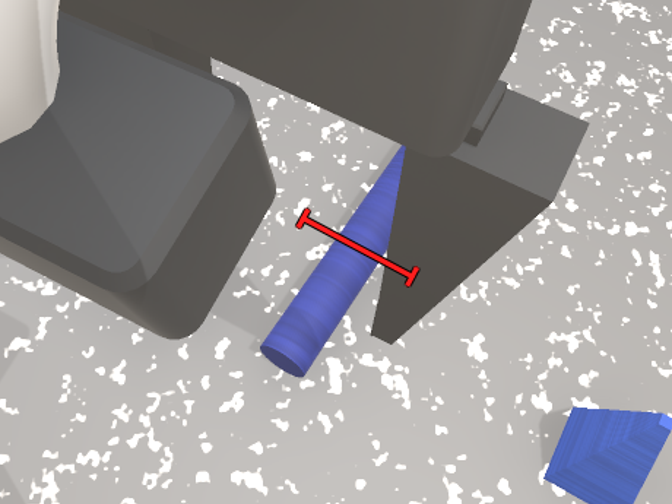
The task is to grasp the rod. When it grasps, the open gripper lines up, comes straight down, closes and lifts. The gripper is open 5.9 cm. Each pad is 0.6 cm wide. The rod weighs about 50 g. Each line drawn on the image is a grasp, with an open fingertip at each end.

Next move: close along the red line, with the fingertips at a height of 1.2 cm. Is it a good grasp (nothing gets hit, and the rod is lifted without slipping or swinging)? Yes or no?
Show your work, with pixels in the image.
Open fingertips: (303, 218) and (412, 276)
Way in: clear.
The fingers overlap it by 1.1 cm from their tips.
Width at the pads: 2.2 cm
Once gripped, the pads press on it about 5° from head-on.
Weight: about 50 g
Center of mass: (360, 245), 0.2 cm horizontally from the middle of where it's gripped
The pads can hold that.
Answer: Yes
